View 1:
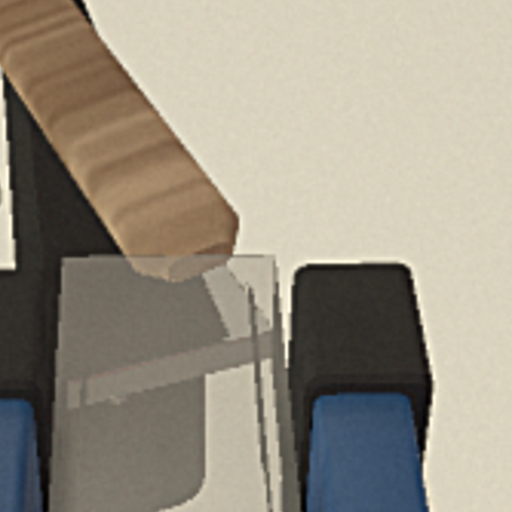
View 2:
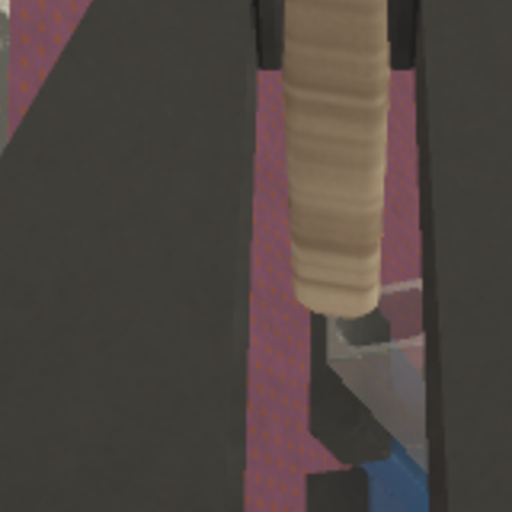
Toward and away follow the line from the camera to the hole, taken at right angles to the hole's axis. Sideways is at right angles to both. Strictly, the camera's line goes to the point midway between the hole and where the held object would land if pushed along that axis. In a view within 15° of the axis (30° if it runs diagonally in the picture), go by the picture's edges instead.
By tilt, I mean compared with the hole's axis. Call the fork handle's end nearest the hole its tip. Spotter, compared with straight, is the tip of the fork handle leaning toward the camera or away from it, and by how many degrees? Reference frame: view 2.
Away from the camera, 12°
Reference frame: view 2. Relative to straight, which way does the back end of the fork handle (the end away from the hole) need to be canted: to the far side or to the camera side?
Far side
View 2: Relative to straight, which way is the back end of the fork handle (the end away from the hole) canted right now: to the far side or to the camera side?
Camera side
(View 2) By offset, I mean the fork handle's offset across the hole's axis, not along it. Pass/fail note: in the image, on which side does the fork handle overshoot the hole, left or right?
Left
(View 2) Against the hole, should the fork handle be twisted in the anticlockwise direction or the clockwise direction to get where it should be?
anticlockwise
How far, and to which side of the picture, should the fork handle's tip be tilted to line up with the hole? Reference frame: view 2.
17° to the right
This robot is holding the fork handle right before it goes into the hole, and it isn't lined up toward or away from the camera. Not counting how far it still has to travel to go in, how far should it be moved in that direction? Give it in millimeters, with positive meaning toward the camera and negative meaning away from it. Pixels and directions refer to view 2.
-1.5 mm
